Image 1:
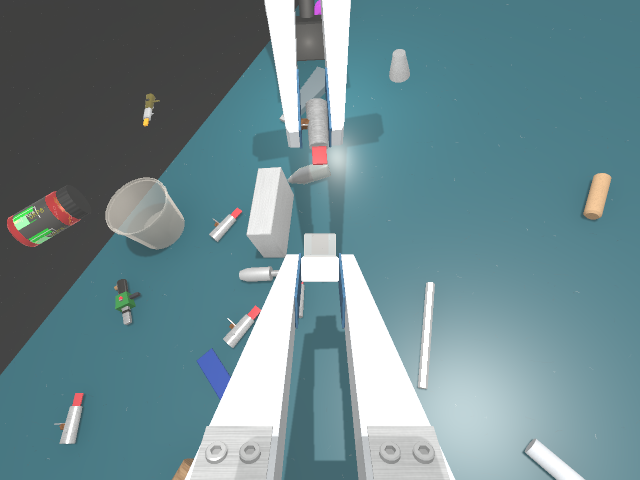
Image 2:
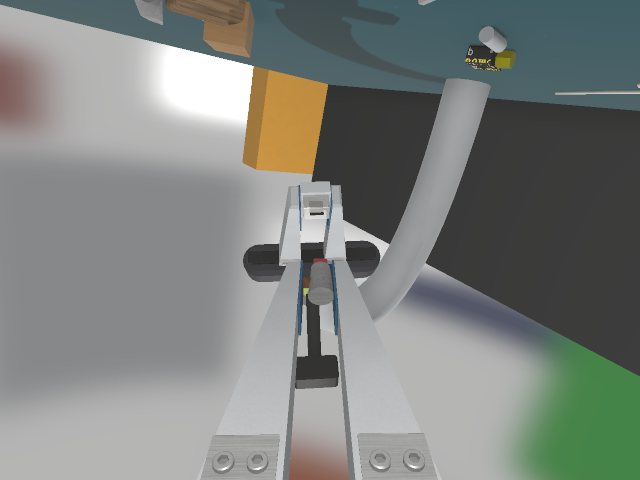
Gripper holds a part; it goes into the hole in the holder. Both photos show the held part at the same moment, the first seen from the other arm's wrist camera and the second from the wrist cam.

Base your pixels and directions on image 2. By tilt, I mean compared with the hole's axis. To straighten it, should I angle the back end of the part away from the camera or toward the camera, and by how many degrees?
Away from the camera, 23 degrees

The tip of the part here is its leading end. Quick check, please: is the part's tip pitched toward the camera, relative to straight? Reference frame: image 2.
No

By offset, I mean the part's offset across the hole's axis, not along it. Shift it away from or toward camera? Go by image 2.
Toward

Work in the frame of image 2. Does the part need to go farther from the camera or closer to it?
Closer to the camera, by 1.7 mm.

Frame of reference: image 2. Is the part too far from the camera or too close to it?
Too far from the camera, by 1.7 mm.
